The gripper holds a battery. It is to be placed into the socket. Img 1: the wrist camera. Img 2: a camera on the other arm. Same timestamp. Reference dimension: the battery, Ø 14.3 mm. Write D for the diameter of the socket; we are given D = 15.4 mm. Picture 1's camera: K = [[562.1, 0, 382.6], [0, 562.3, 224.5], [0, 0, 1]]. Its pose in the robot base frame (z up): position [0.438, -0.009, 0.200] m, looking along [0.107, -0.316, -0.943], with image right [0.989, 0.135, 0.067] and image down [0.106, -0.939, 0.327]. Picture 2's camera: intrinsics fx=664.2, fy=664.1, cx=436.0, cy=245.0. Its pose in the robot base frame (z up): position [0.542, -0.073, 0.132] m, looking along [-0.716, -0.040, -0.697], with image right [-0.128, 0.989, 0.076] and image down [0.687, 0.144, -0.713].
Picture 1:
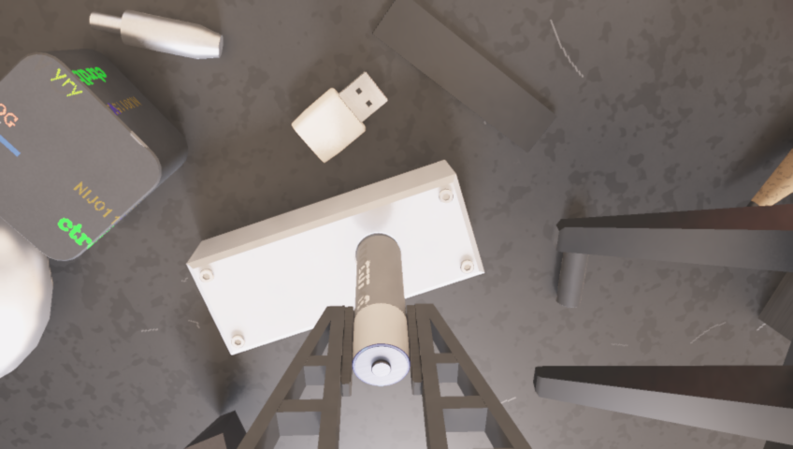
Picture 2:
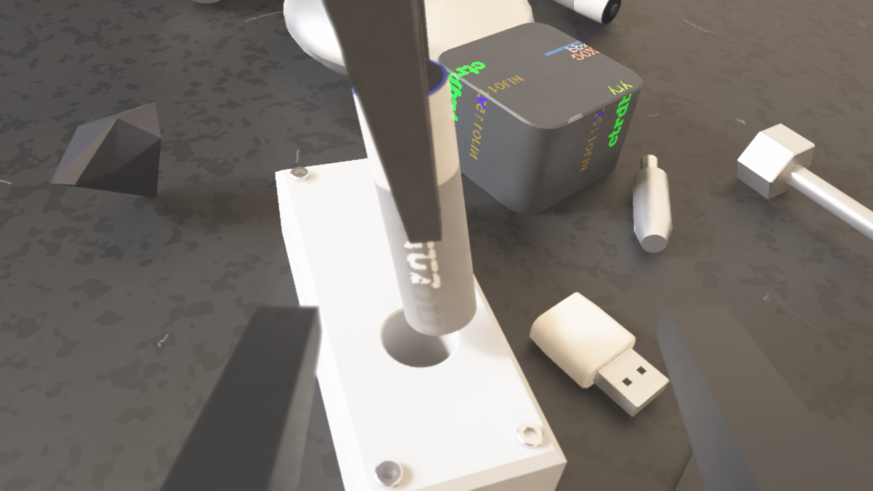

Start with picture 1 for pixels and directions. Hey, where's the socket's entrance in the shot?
[377, 254]
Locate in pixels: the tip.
[379, 253]
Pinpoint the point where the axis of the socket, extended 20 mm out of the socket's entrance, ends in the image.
[381, 279]
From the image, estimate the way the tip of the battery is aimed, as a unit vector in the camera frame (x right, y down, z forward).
[-0.02, -0.51, 0.86]
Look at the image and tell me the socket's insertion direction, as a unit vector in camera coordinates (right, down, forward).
[-0.07, -0.33, 0.94]
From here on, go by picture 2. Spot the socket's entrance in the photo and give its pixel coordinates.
[419, 335]
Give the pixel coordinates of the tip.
[440, 309]
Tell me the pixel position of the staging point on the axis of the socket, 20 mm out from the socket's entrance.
[426, 268]
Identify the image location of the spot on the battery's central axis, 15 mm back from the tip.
[430, 253]
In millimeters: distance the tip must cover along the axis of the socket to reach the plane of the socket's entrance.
8.4 mm
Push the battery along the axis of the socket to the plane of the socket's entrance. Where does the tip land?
[437, 335]
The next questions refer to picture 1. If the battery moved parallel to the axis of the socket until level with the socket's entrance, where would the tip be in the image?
[377, 244]
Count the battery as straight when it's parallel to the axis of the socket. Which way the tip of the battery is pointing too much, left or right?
It points too much to the right.
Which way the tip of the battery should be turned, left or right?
It should be turned to the left.
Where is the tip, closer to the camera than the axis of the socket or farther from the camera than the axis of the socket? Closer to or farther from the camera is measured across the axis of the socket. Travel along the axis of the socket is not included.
closer
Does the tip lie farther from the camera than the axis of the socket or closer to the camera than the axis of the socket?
closer
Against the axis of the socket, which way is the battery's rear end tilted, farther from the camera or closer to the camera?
farther
